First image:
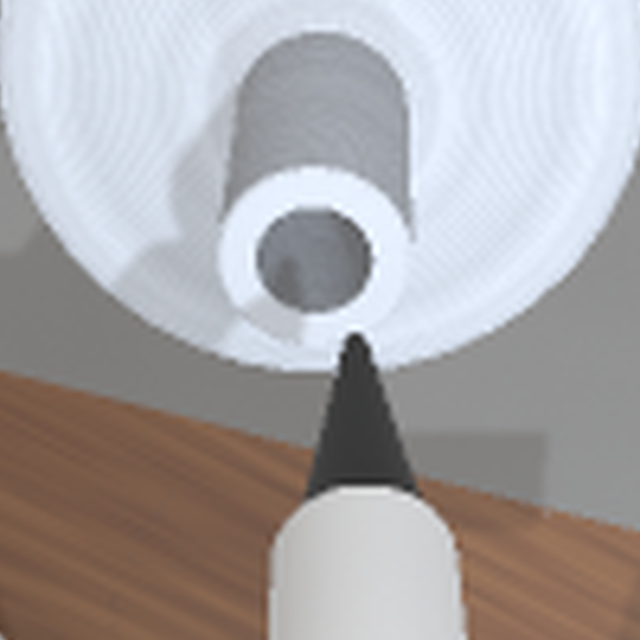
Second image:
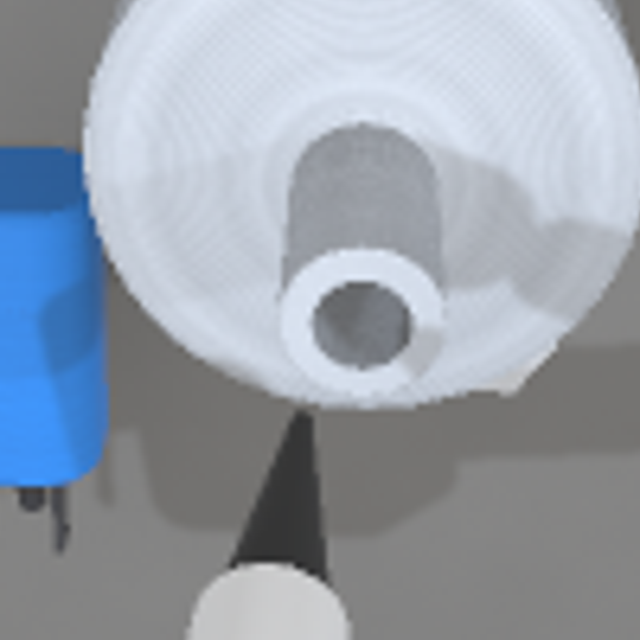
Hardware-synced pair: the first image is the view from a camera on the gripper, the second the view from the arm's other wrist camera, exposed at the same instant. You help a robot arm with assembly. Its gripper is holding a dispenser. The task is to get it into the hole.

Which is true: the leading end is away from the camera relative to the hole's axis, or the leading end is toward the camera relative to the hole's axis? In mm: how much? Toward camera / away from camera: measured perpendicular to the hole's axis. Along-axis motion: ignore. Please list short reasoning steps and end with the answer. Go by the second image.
The second image: leading end at (302, 419), hole at (362, 325)
The first image: leading end at (355, 343), hole at (314, 261)
Let g be the gap along the axis, d the offset away from the second image's camera, and s the offset to the right in the second image
s ≈ -5.4 mm
In the second image it looks 8.6 mm out along the axis: 0.48 g + 0.88 d + 0.02 s = 8.6
In the first image it looks 3.5 mm across the axis (right is positive): -0.99 d - 0.1 s = 3.5
Solving: g = 23.6 mm, d = -3.0 mm
Answer: Toward, 3.0 mm
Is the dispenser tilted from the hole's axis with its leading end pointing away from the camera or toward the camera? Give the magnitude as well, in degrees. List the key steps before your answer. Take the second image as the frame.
If it were straight, the dispenser would be seen about 31° from end-on
It's seen about 30° from end-on
Its rear end leans 31 - 30 = 1° toward the camera, so its leading end points away from the camera
Answer: Away, 1°
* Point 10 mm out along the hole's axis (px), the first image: (311, 314)
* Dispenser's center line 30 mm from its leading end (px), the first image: (363, 546)
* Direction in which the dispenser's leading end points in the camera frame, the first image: [-0.03, -0.57, 0.82]
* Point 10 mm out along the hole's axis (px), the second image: (361, 374)
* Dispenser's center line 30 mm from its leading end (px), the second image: (272, 612)
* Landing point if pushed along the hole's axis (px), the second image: (310, 297)
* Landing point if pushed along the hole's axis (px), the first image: (358, 210)
